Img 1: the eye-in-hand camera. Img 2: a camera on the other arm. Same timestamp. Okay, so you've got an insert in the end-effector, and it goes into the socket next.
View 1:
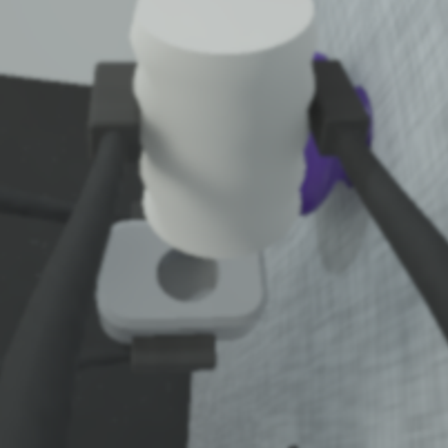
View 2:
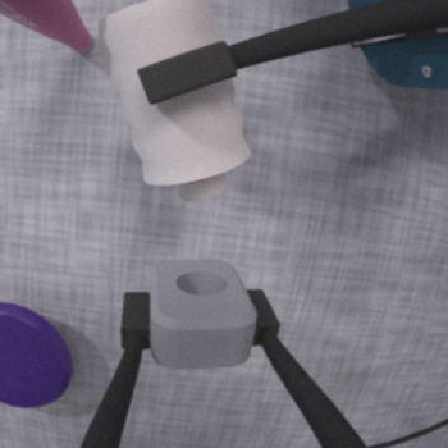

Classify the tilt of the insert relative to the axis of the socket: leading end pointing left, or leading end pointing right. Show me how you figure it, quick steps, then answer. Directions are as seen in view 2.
Leading end at (203, 191)
50 mm back along its center line: (157, 30)
If it were straight, that would be at (205, 26)
The difference has a component of 46.9 px left
At about 3.53 px/mm, that's 46.9 / 3.53 = 13.3 mm
Its back end leans asin(13.3 / 50) = 15° that way, so its leading end points right
So: right
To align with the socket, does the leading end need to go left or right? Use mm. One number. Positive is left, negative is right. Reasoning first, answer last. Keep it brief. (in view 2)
Leading end at (203, 191), socket at (201, 282)
Gap along the axis ≈ 28.4 mm
Pushed straight in, it lands at (200, 274)
Its miss has a component of 1.9 px left
Scale that way ≈ 3.07 px/mm
Offset = 1.9 / 3.07 = 0.6 mm
So: -0.6
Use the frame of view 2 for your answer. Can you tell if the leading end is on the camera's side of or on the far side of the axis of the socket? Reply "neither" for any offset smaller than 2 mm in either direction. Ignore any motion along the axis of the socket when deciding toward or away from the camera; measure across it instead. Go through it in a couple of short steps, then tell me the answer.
View 2: leading end at (203, 191), socket at (201, 282)
View 1: leading end at (221, 226), socket at (188, 273)
Let g be the gap along the axis, d the offset away from view 2's camera, and s the offset to the right in view 2
s ≈ -0.6 mm
In view 2 it looks 27.8 mm out along the axis: 0.89 g + 0.46 d = 27.8
In view 1 it looks 5.6 mm across the axis (right is positive): 1.0 d + 0.04 s = 5.6
Solving: g = 28.3 mm, d = 5.6 mm
So: far side
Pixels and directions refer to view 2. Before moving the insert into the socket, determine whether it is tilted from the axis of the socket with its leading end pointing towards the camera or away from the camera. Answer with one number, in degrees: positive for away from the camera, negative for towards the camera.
6
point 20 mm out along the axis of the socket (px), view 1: (193, 241)
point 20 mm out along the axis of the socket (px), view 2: (204, 223)
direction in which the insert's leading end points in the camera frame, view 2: [0.29, 0.87, 0.39]
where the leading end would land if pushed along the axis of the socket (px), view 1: (210, 273)
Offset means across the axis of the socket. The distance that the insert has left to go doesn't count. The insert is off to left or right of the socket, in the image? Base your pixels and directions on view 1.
Right
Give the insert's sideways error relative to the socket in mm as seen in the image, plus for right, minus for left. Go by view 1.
+5.5 mm
